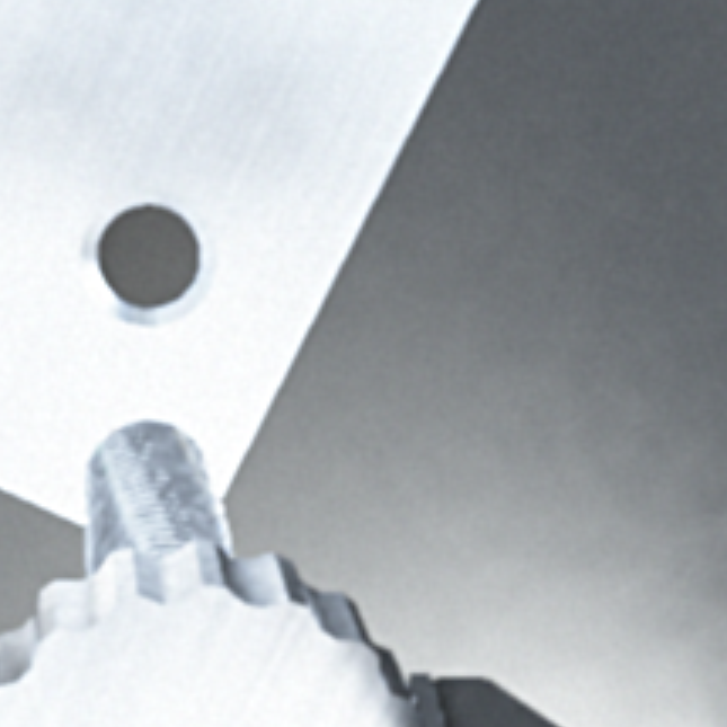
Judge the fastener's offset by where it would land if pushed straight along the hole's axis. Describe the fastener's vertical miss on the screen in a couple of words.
Too far down
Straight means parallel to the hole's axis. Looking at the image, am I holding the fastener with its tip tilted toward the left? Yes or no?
Yes
